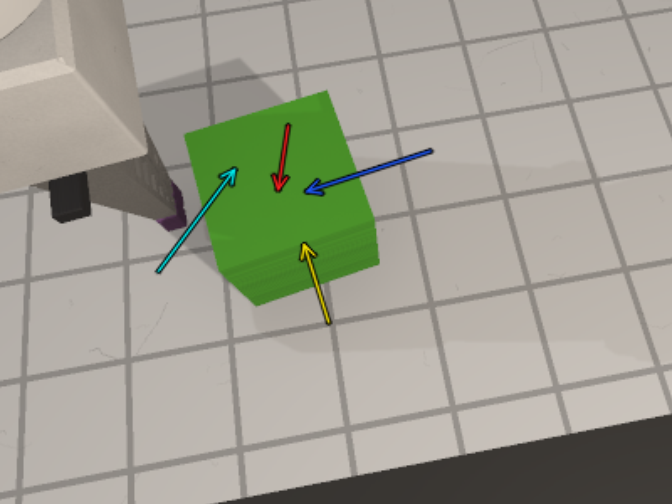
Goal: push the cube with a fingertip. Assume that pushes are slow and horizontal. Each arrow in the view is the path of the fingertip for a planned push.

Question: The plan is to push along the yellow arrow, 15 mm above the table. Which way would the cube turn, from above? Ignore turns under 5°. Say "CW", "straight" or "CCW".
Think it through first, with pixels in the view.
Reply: The push goes from [328, 322] to [304, 244].
In the view, it goes mostly up.
The center of mass is at [289, 204]. Projected to the push's height, it's at [295, 216].
The push's line passes through the center of mass.
Pushing up, through the center of mass, slides it with almost no turn.
Answer: straight
